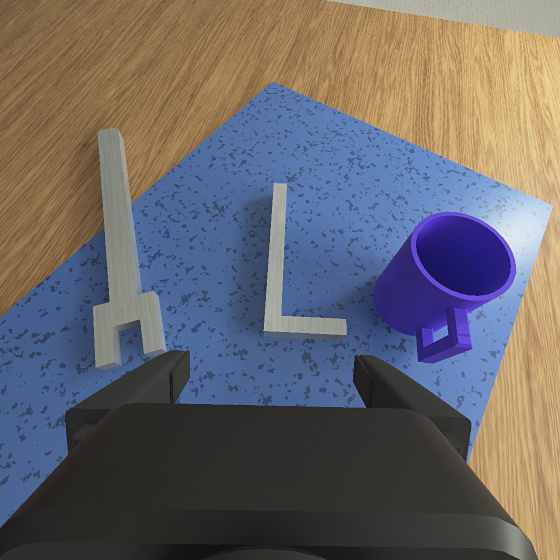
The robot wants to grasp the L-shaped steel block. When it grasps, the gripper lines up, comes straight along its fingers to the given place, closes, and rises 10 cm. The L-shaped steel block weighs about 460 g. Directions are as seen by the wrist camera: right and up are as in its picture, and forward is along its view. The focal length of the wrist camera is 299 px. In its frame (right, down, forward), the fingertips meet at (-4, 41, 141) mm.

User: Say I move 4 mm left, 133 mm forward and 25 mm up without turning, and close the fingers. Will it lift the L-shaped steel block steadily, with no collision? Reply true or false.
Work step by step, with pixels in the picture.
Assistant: Open fingertips: (229, 295) and (313, 297)
Their height above the table: 9 mm
Way in: clear.
The fingers overlap it by 17 mm from their tips.
Width at the pads: 14 mm
Once gripped, the pads press on it head-on.
Weight: about 460 g
Center of mass: (284, 270)
The pads can hold that.
Answer: true

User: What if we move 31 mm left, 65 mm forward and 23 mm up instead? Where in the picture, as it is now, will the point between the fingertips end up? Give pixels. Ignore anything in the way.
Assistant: (229, 304)

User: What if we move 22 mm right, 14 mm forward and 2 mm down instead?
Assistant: (315, 362)

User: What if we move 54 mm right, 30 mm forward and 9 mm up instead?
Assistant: (368, 334)

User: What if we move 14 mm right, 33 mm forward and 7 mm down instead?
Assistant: (297, 361)

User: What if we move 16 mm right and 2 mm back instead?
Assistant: (307, 367)

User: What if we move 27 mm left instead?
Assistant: (214, 366)

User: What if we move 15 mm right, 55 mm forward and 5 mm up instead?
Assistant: (297, 334)

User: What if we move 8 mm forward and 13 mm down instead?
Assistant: (272, 387)
